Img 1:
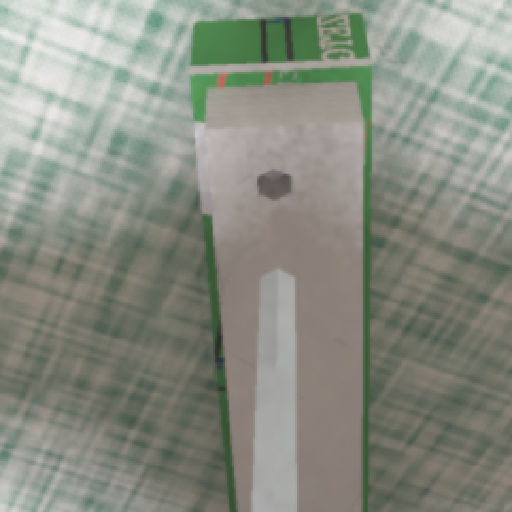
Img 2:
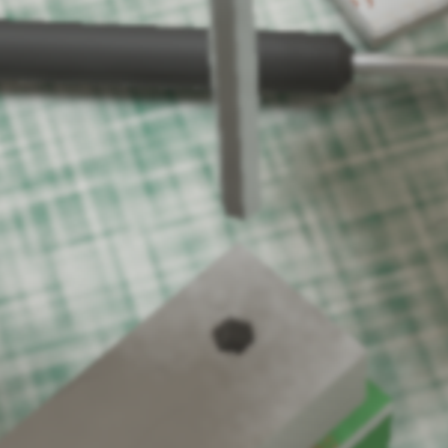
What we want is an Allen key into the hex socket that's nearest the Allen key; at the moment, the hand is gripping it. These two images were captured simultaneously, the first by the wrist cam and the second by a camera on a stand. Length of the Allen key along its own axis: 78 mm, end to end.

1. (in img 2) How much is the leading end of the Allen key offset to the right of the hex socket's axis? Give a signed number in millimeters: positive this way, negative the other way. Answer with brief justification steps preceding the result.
Tip at x=240, y=205, hex socket at x=233, y=335
Gap along the axis ≈ 20.1 mm
Pushed straight in, it lands at x=245, y=324
Its miss has a component of 12.2 px to the right
Scale that way ≈ 10.59 px/mm
Offset = 12.2 / 10.59 = 1.2 mm
=> 1.2

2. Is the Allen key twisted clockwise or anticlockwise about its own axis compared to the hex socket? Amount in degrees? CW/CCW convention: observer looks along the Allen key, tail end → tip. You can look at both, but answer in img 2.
3° clockwise

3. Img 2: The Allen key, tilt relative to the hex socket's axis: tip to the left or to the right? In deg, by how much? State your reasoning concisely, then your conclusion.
Tip at x=240, y=205
20 mm back along its center line: x=233, y=56
If it were straight, that would be at x=234, y=64
The difference has a component of 1.1 px to the left
At about 12.53 px/mm, that's 1.1 / 12.53 = 0.1 mm
Its tail end leans asin(0.1 / 20) = 0° that way
=> 0°

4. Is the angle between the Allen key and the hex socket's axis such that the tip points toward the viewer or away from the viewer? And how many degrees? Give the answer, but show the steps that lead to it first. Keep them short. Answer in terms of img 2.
If it were straight, the Allen key would be seen about 34° from end-on
It's seen about 37° from end-on
Its tail end leans 37 - 34 = 3° away from the viewer, so its tip points toward the viewer
=> 3° toward

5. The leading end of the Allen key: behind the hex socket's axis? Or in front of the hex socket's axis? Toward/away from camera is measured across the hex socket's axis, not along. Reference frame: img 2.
behind
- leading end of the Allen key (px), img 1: x=277, y=283
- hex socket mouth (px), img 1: x=274, y=185
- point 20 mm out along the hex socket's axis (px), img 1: x=279, y=296
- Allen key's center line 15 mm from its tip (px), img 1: x=276, y=387
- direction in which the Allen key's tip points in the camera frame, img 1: [0.02, -0.54, 0.84]
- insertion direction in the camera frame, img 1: [-0.02, -0.56, 0.83]
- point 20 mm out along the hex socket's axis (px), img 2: x=227, y=217
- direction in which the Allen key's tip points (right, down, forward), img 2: [0.06, 0.58, 0.81]
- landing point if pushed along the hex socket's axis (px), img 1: x=272, y=173

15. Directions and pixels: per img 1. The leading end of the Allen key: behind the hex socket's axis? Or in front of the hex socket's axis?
in front

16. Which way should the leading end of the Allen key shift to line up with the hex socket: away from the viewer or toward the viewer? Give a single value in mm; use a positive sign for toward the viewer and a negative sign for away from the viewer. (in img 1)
-1.7
